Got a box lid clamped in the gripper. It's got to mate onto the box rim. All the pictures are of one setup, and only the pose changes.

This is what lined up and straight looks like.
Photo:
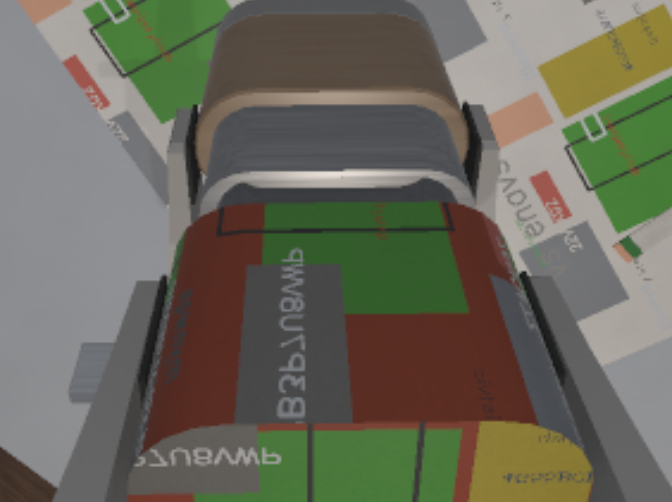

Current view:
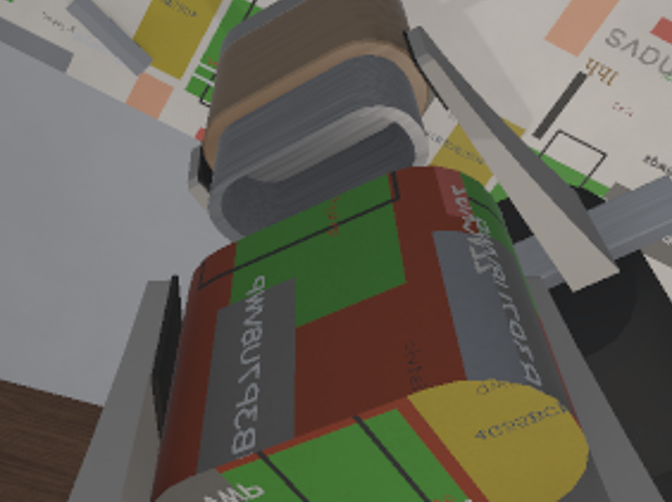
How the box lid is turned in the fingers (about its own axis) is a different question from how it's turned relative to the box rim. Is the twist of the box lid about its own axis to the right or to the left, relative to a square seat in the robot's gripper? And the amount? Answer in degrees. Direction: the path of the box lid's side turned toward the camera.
30 degrees left
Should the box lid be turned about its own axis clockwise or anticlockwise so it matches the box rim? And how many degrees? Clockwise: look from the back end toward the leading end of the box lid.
2 degrees anticlockwise
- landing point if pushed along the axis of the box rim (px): [333, 155]

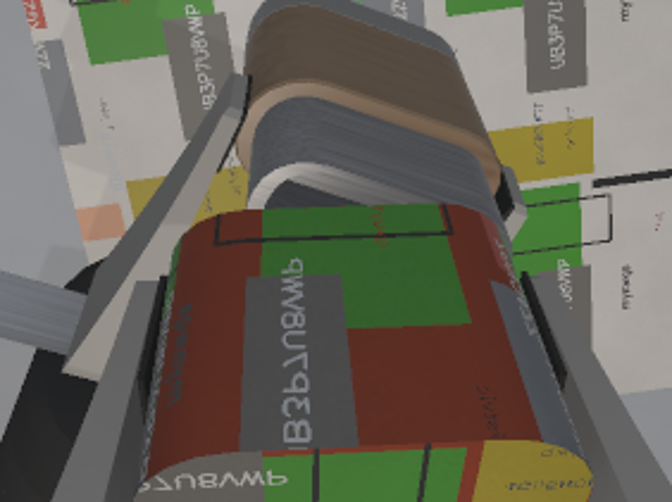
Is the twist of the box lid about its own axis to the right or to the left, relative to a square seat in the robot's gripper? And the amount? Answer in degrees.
0 degrees
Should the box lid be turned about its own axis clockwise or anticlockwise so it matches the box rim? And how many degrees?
23 degrees clockwise
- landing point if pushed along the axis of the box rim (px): [336, 226]

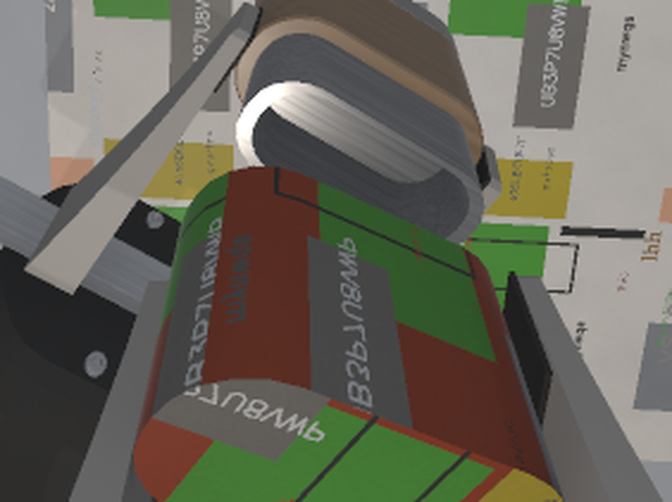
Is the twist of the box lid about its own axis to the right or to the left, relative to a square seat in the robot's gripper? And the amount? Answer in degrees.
30 degrees right
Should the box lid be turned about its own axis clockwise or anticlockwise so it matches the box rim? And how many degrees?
2 degrees clockwise
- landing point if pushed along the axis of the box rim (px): [340, 200]

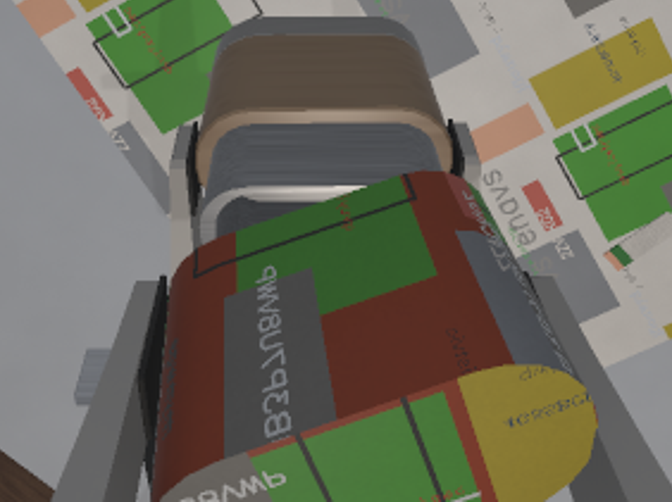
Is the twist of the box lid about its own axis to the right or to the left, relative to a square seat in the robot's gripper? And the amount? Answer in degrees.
17 degrees left
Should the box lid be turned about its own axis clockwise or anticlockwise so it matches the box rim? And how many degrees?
17 degrees clockwise
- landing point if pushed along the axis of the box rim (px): [327, 196]

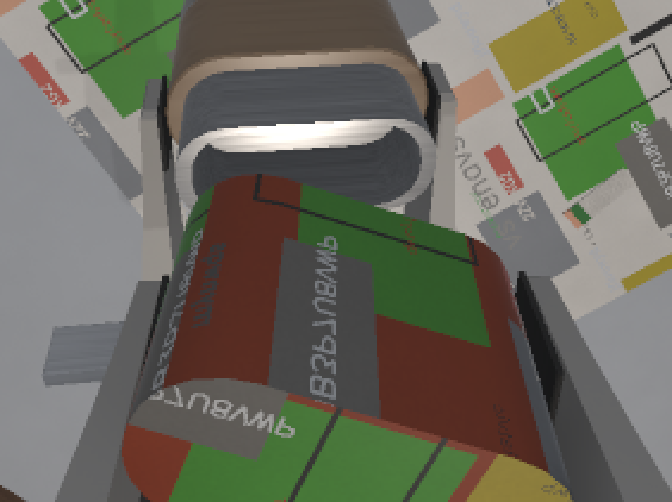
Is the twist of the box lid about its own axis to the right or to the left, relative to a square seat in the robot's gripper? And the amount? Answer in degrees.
19 degrees right
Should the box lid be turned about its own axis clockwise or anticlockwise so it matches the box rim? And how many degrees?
19 degrees anticlockwise
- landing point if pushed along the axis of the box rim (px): [331, 187]

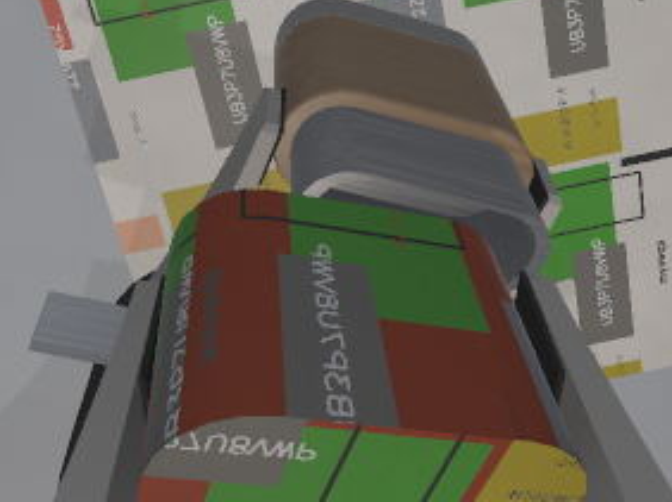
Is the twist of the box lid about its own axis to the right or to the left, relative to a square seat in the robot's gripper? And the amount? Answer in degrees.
17 degrees right
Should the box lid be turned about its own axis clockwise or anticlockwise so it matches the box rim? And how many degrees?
2 degrees clockwise
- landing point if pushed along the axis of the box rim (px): [331, 215]
